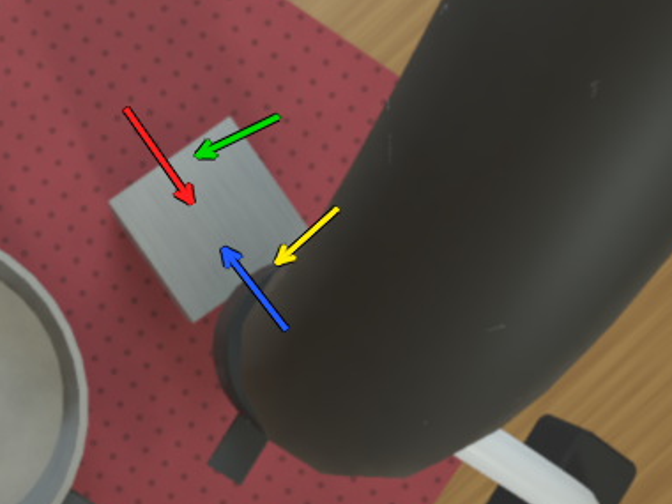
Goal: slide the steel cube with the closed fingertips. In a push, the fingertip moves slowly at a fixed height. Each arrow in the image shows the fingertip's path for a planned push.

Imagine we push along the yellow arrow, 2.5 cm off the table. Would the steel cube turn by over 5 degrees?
Yes
